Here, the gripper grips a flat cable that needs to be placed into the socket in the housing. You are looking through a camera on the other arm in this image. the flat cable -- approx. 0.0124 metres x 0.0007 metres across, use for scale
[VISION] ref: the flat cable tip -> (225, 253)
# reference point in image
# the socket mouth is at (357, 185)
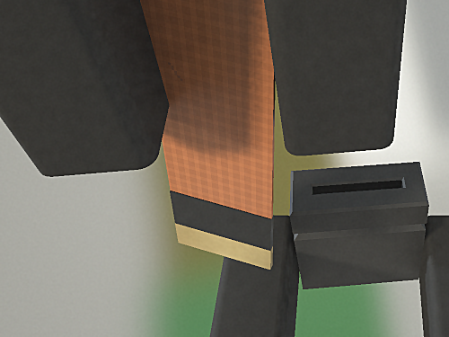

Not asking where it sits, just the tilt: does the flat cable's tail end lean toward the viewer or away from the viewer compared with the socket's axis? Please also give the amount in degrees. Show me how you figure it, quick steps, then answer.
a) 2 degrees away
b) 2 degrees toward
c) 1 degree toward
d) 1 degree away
If it were straight, the flat cable would be seen about 32° from end-on
It's seen about 34° from end-on
Its tail end leans 34 - 32 = 2° away from the viewer, so its tip points toward the viewer
Final answer: a
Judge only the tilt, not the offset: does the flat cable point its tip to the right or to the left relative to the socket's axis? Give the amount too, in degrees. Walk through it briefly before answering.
Tip at (225, 253)
30 mm back along its center line: (210, 62)
If it were straight, that would be at (161, 77)
The difference has a component of 48.4 px to the right
At about 11.7 px/mm, that's 48.4 / 11.7 = 4.1 mm
Its tail end leans asin(4.1 / 30) = 8° that way, so its tip points to the left
Final answer: left, 8 degrees
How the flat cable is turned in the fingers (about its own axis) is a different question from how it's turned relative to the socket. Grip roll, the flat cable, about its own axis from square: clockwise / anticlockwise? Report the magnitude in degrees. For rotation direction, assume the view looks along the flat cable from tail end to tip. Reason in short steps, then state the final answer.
Across its tip, its midline runs from (179, 240) to (271, 267)
Square in the fingers, that would run from (173, 255) to (274, 251)
So it's rolled about 20° clockwise
Final answer: clockwise, 20 degrees
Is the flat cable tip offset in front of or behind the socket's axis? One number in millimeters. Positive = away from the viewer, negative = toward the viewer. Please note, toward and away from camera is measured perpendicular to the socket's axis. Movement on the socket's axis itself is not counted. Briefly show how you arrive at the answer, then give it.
Tip at (225, 253), socket at (357, 185)
Gap along the axis ≈ 1.1 mm
Pushed straight in, it lands at (226, 258)
Its miss has a component of 42.9 px toward the viewer
Scale that way ≈ 6.42 px/mm
Offset = 42.9 / 6.42 = 6.7 mm
Final answer: -6.7
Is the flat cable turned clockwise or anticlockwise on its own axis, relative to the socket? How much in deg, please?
clockwise, 19 degrees
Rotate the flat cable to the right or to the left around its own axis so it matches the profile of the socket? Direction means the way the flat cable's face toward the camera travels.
right
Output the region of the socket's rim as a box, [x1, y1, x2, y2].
[312, 178, 403, 193]
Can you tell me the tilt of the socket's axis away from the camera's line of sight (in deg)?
36 degrees
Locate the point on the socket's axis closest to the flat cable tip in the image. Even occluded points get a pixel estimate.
(357, 181)
